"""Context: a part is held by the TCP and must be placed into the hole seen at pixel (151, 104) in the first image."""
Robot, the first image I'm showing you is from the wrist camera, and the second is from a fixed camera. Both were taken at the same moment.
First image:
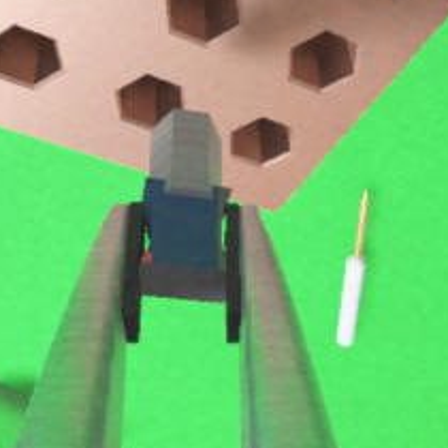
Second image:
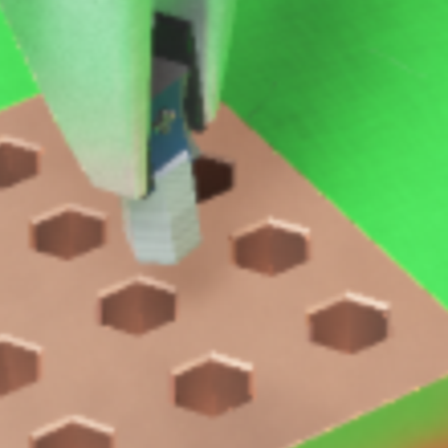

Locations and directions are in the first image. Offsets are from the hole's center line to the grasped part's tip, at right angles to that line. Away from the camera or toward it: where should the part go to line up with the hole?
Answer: Away from it

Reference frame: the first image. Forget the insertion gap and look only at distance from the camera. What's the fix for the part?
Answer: Move it away from the camera.

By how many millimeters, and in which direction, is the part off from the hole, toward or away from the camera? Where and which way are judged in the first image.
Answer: 14 mm toward the camera

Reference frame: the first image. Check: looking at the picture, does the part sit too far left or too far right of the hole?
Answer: Too far right

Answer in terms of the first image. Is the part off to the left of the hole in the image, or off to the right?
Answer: It's off to the right.

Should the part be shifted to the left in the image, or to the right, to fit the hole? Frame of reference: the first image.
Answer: It should be shifted to the left.

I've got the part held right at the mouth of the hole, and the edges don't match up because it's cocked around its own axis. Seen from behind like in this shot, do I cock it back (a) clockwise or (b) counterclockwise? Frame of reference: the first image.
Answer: a

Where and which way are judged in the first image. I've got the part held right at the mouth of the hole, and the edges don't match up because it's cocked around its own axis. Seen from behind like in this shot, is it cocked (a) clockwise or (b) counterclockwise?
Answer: b

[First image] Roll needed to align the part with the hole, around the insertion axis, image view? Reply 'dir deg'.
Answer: cw 17

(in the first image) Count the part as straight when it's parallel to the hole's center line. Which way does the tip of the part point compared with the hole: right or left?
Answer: Right

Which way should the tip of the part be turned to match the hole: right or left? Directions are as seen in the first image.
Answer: Left

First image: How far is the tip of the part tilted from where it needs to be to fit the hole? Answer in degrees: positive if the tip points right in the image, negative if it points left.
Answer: +2°
